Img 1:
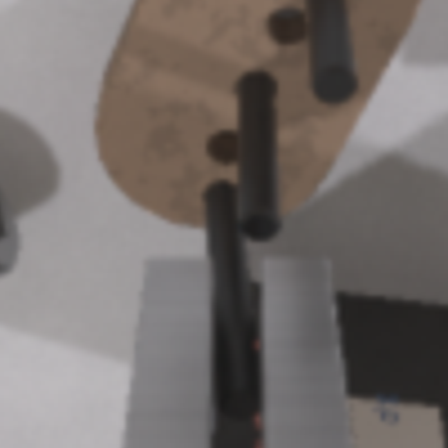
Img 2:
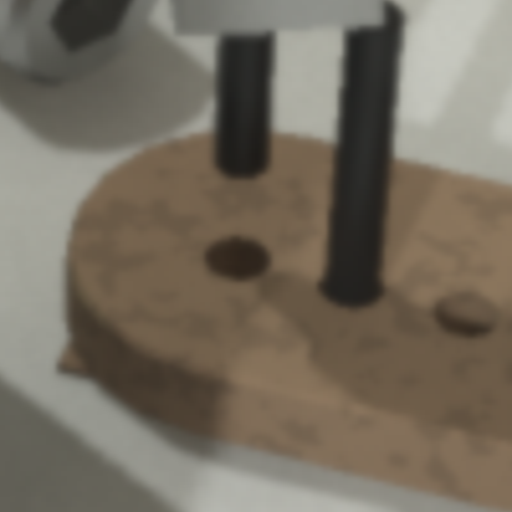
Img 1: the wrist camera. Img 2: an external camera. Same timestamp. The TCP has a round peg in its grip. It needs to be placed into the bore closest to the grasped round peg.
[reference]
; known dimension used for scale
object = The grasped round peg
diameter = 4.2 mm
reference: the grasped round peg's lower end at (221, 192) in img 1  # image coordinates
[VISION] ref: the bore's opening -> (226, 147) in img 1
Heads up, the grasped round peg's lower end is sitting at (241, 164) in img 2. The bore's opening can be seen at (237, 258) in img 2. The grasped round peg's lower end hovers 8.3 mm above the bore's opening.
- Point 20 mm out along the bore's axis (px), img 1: (225, 260)
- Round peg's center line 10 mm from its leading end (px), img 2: (245, 59)
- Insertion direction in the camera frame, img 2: [-0.04, 0.79, 0.61]
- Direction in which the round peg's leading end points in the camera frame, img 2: [-0.02, 0.74, 0.67]
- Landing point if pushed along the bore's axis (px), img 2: (234, 253)
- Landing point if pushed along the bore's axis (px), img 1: (222, 148)
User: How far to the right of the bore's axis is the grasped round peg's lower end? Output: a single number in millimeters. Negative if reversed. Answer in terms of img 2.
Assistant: -0.2
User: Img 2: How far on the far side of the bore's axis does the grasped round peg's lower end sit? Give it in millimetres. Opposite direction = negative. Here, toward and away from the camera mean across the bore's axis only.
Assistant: 0.5
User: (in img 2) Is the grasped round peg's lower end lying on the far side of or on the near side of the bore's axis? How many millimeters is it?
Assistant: 0.5 mm to the far side
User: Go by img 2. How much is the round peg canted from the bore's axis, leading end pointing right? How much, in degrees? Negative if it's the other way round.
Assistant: 1
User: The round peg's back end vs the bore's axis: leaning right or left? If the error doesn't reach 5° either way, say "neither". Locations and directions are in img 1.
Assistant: neither
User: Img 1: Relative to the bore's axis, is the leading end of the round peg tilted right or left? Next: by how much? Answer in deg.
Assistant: 4° left
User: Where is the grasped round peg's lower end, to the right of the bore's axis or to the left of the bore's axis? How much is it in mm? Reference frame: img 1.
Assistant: 0.5 mm left
